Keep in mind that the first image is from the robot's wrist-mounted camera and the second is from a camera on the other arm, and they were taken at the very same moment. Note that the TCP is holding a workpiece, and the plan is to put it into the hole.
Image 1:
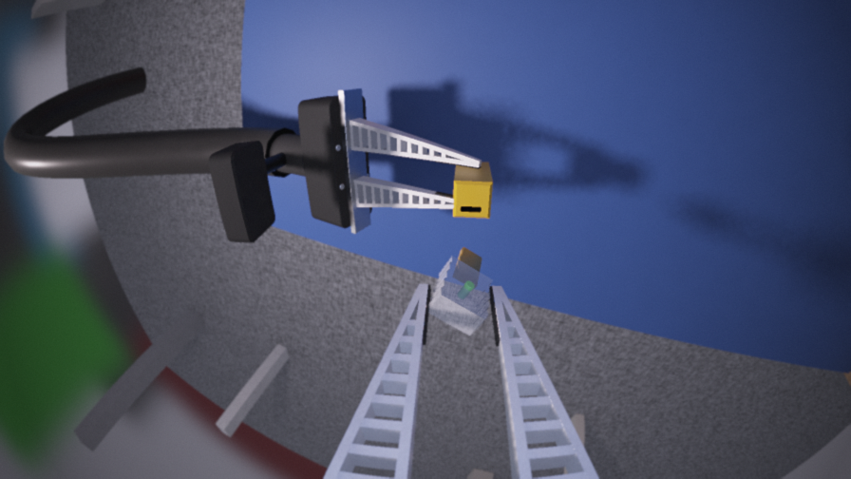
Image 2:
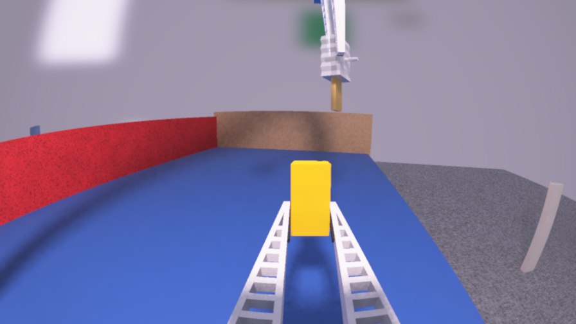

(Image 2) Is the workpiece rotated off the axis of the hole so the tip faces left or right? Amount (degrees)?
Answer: left, 1°
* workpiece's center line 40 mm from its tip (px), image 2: (336, 53)
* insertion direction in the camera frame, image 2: [-0.01, 1.00, 0.02]
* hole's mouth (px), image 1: (470, 209)
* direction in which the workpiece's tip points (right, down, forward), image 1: [0.20, -0.47, 0.86]
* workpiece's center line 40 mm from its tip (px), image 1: (459, 301)

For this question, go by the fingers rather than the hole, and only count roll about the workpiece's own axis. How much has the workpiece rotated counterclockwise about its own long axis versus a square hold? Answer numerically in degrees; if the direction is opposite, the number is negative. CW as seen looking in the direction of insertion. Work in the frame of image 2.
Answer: -29

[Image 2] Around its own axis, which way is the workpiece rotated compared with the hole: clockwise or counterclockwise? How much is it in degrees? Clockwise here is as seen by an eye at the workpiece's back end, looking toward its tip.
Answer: clockwise, 29°

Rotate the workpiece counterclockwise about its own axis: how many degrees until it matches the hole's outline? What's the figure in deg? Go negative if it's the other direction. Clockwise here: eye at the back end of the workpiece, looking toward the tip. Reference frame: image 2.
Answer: 29
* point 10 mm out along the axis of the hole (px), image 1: (470, 216)

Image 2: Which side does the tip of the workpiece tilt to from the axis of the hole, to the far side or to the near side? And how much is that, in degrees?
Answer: far side, 7°

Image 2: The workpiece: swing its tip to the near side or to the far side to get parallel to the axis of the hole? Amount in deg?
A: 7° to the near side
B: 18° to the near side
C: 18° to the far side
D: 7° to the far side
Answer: A
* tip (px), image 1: (471, 254)
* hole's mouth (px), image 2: (318, 161)
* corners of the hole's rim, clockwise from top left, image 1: (460, 205), (481, 206), (481, 212), (460, 211)
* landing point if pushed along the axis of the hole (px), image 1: (471, 226)
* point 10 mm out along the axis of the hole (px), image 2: (319, 145)
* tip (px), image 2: (336, 110)

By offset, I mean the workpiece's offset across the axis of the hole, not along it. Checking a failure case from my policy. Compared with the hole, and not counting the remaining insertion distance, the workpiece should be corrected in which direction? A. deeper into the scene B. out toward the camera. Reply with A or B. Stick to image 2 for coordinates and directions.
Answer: B
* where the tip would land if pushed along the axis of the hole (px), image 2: (336, 161)
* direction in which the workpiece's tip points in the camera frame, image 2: [-0.01, 0.99, 0.15]
